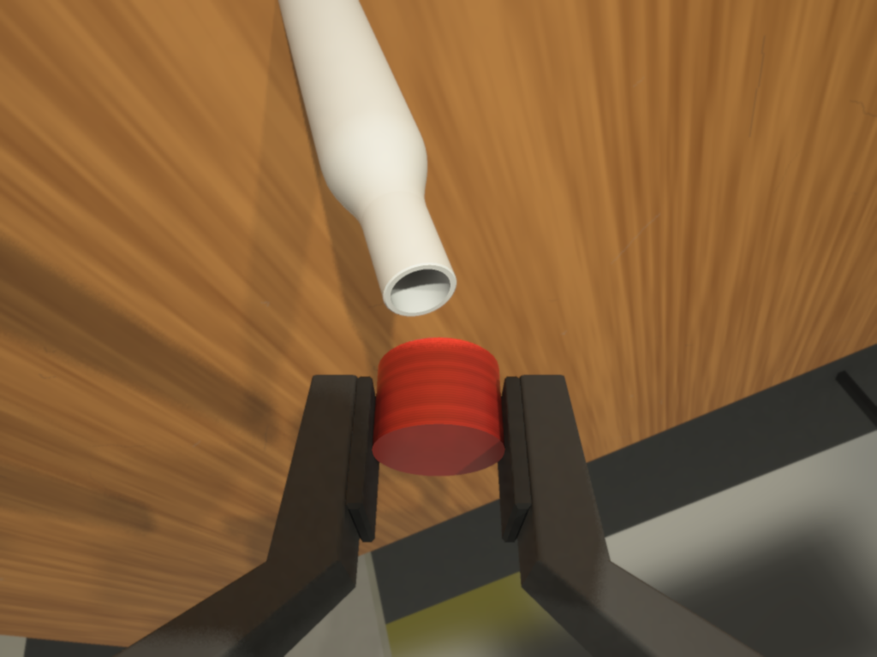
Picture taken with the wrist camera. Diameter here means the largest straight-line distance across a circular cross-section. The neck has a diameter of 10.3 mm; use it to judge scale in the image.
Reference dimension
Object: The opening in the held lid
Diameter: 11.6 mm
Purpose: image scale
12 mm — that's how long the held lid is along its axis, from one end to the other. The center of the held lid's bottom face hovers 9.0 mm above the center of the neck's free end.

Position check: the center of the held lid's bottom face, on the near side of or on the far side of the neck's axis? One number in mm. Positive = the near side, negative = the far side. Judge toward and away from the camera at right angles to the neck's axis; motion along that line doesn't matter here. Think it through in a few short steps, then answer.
Leading end at [438, 369], neck at [420, 291]
Gap along the axis ≈ 9.0 mm
Pushed straight on, it lands at [421, 320]
Its miss has a component of 27.1 px to the far side
Scale that way ≈ 4.56 px/mm
Offset = 27.1 / 4.56 = 5.9 mm
Answer: -5.9
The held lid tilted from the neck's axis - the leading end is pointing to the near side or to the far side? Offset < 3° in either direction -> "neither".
neither
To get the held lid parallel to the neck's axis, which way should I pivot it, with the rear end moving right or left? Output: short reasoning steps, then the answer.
Leading end at [438, 369]
10 mm back along its center line: [438, 438]
If it were straight, that would be at [460, 433]
The difference has a component of 22.5 px left
At about 8.07 px/mm, that's 22.5 / 8.07 = 2.8 mm
Its rear end leans asin(2.8 / 10) = 16° that way, so its leading end points right
Answer: Right
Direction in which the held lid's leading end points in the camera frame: [0.00, -0.82, 0.57]
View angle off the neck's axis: 49°
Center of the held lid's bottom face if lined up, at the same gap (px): [438, 342]
